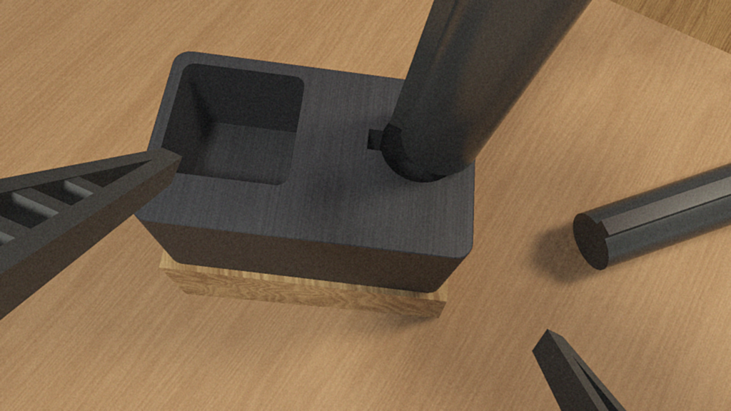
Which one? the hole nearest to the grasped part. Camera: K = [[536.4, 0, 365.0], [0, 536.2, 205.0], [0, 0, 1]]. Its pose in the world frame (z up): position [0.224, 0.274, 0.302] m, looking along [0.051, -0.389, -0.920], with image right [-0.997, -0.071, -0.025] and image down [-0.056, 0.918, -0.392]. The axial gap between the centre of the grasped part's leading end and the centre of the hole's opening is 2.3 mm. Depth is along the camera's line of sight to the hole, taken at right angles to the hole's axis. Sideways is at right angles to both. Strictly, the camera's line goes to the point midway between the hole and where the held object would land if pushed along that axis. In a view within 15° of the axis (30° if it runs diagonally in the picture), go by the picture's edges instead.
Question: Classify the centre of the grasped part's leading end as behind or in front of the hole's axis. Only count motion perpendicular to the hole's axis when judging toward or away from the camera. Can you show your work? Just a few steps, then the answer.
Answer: Tip at [440, 139], hole at [420, 145]
Gap along the axis ≈ 2.3 mm
Pushed straight in, it lands at [438, 141]
Its miss has a component of 9.8 px away from the viewer
Scale that way ≈ 2.04 px/mm
Offset = 9.8 / 2.04 = 4.8 mm
Final answer: Behind

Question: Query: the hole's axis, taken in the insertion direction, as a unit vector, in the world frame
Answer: [0.10, 0.00, -0.99]

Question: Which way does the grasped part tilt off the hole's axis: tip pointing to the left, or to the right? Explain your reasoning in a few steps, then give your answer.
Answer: Tip at [440, 139]
50 mm back along its center line: [480, 67]
If it were straight, that would be at [470, 65]
The difference has a component of 9.8 px to the right
At about 2.99 px/mm, that's 9.8 / 2.99 = 3.3 mm
Its tail end leans asin(3.3 / 50) = 4° that way, so its tip points to the left
Final answer: Left

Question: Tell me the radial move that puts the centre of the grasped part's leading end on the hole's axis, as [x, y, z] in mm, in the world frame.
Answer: [7.6, 2.7, 0.8]

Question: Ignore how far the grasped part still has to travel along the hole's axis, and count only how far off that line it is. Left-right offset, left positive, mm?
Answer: -6.5 mm

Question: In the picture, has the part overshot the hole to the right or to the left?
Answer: It has overshot to the right.

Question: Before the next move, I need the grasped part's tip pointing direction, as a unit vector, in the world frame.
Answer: [0.17, -0.01, -0.99]

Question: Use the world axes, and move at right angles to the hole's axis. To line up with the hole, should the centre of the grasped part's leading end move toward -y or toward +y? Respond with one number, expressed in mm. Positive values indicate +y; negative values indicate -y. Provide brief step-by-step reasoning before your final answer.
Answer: Move to the right ≈ -6.5 mm, along [-0.95, 0.29, -0.10]
Move away from the viewer ≈ -4.8 mm, along [-0.29, -0.96, -0.03]
y: -6.5 × 0.29 + -4.8 × -0.96 = 2.7 mm
Final answer: 2.7

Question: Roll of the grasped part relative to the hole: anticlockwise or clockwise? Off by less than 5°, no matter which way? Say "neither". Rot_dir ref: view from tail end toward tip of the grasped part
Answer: Clockwise

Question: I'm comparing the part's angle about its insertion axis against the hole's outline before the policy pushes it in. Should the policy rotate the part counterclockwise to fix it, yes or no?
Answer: Yes.

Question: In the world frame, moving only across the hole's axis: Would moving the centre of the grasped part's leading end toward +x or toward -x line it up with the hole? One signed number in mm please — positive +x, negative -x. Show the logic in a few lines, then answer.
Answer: Move to the right ≈ -6.5 mm, along [-0.95, 0.29, -0.10]
Move away from the viewer ≈ -4.8 mm, along [-0.29, -0.96, -0.03]
x: -6.5 × -0.95 + -4.8 × -0.29 = 7.6 mm
Final answer: 7.6
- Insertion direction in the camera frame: [-0.08, 0.38, 0.92]
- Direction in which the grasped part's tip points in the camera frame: [-0.14, 0.37, 0.92]
